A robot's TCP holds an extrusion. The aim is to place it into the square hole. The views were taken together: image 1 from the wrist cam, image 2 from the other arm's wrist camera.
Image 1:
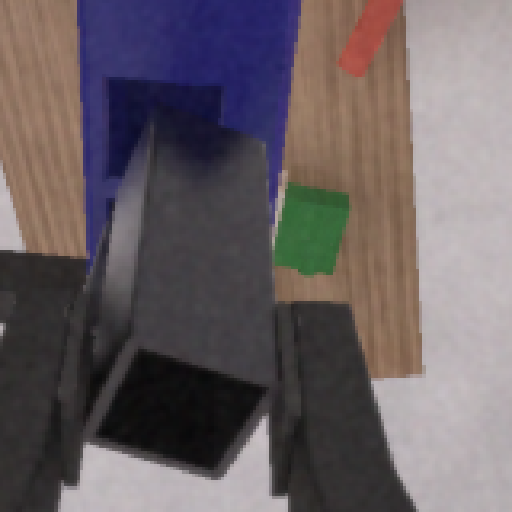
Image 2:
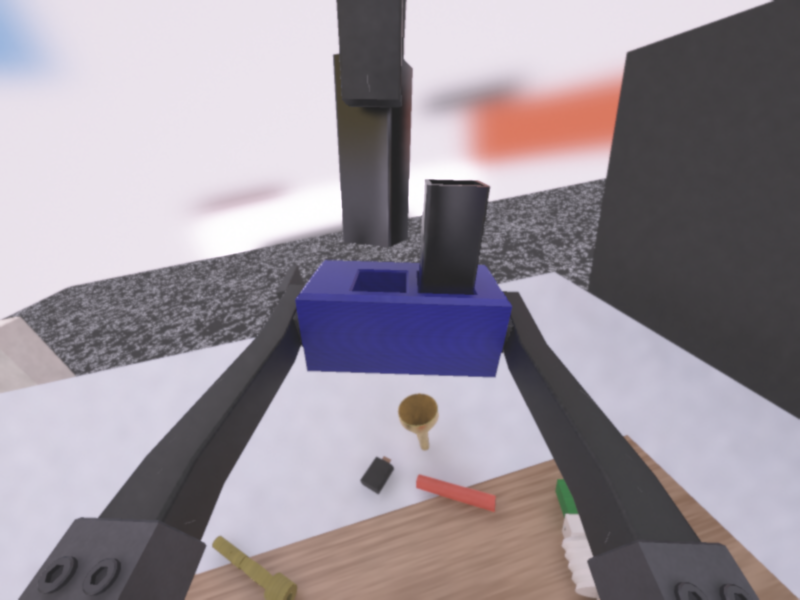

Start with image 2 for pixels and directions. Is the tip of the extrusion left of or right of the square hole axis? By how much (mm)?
left, 1.5 mm

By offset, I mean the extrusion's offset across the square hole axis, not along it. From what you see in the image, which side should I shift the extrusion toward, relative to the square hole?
The right

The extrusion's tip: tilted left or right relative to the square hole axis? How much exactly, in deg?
0°

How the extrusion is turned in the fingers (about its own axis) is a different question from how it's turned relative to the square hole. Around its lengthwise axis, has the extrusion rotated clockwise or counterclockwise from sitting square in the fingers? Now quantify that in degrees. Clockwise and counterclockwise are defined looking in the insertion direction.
clockwise, 20°

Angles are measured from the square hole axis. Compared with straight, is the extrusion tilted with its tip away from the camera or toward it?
It's tilted with its tip toward the camera.

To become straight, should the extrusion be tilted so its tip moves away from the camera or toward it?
It should be tilted so its tip moves away from the camera.

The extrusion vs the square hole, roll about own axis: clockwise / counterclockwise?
clockwise

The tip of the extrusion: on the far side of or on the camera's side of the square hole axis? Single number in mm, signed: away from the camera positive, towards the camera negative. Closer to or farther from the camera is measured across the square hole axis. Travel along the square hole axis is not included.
6.7

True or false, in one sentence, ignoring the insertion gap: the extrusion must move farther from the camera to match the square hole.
False, it must not move farther from the camera.
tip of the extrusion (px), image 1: (189, 171)
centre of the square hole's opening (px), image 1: (162, 136)
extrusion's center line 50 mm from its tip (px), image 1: (180, 374)
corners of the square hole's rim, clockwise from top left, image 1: (106, 80), (221, 89), (214, 189), (108, 179)
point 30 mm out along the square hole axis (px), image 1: (136, 230)
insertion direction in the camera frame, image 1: [0.14, -0.67, 0.73]
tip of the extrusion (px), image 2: (376, 240)
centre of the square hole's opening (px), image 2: (381, 279)
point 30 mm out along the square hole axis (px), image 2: (380, 201)
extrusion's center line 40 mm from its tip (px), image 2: (375, 123)
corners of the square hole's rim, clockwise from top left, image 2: (359, 269), (406, 270), (406, 291), (351, 290)
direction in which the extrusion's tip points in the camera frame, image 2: [-0.02, 0.92, 0.38]
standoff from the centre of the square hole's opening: 14.3 mm
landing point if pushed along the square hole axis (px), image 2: (377, 273)
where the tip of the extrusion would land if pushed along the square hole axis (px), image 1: (198, 129)

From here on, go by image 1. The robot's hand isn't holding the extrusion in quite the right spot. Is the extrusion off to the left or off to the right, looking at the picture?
It's off to the right.

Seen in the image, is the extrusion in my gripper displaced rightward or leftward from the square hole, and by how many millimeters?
Rightward, 6.1 mm
